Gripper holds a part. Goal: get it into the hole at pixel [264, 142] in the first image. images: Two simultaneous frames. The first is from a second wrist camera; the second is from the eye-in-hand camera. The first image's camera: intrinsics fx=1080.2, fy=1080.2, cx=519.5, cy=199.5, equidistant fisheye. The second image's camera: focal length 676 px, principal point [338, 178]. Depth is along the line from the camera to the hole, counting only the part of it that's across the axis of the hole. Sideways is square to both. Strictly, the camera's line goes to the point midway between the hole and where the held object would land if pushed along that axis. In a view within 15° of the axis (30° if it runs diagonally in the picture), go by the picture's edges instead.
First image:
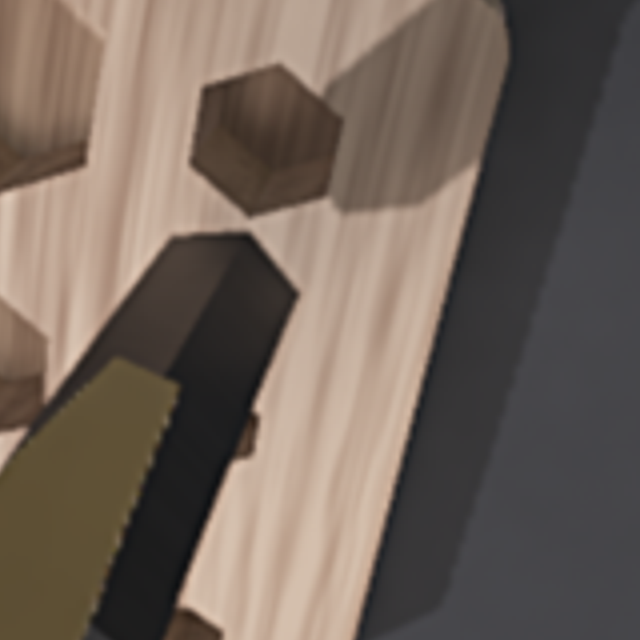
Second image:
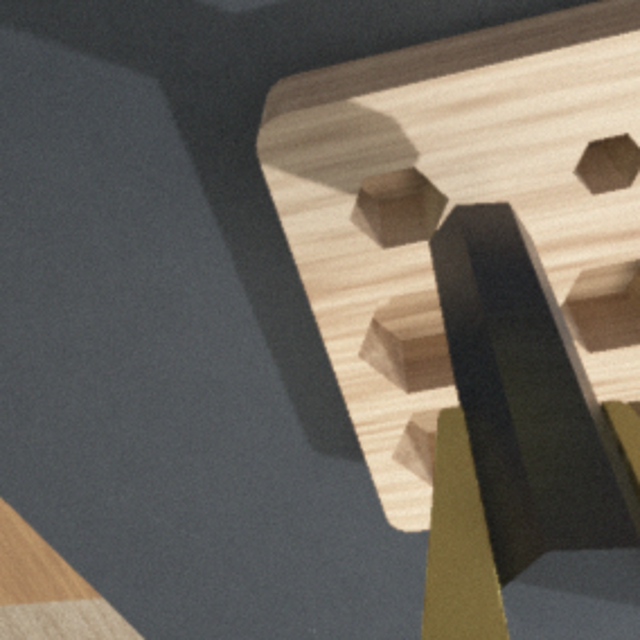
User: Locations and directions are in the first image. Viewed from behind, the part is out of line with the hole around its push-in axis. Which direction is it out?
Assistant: Clockwise
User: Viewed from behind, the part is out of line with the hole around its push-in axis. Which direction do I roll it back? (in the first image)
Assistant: Counterclockwise
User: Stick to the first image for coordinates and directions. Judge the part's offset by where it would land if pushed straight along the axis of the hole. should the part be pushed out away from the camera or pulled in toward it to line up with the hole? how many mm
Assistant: pulled in toward the camera, 15 mm
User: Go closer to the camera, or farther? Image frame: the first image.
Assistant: Closer.
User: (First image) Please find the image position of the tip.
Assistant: [222, 297]
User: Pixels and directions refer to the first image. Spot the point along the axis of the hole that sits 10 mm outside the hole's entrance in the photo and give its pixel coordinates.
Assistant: [251, 164]
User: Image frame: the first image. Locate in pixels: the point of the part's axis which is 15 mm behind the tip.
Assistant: [193, 349]
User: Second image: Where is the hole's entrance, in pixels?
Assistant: [398, 209]
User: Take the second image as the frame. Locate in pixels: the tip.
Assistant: [479, 239]
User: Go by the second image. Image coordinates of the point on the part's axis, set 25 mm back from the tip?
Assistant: [504, 324]
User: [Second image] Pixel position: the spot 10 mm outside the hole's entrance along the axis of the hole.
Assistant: [402, 233]
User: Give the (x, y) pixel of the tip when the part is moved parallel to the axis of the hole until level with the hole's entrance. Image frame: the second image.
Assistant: [465, 193]
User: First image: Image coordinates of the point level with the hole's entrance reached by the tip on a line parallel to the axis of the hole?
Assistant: [247, 243]
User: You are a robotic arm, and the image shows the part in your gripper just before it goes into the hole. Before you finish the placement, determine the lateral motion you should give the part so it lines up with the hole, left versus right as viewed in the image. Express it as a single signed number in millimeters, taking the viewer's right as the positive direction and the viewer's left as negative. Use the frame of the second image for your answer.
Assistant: -16 mm
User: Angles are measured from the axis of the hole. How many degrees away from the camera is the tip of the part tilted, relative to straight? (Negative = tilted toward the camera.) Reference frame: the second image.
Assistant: -2°
